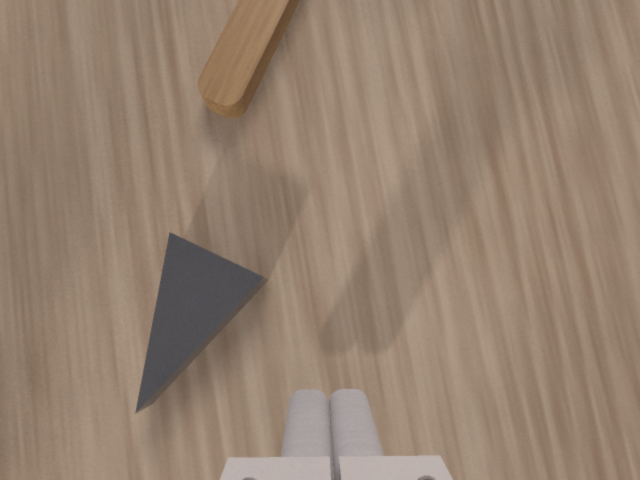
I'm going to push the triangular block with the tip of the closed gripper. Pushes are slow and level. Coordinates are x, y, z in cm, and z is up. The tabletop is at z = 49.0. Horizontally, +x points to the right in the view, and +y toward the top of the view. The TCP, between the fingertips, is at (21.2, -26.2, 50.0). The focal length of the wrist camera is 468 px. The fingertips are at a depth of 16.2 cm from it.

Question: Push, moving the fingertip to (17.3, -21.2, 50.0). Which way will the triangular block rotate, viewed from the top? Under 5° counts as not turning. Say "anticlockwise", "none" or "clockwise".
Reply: anticlockwise
